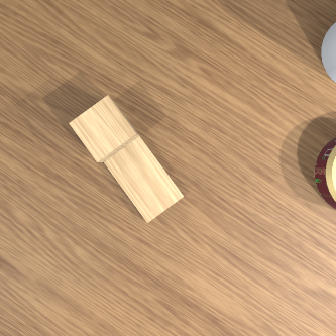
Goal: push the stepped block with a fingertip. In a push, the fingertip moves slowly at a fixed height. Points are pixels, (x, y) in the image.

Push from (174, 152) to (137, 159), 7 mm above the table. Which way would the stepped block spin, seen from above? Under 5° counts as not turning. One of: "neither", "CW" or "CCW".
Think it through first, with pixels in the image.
In the image, it goes mostly left.
The center of mass is at (117, 144).
The push's line passes below the center of mass.
Pushing left, below the center of mass, turns it clockwise.
Answer: CW
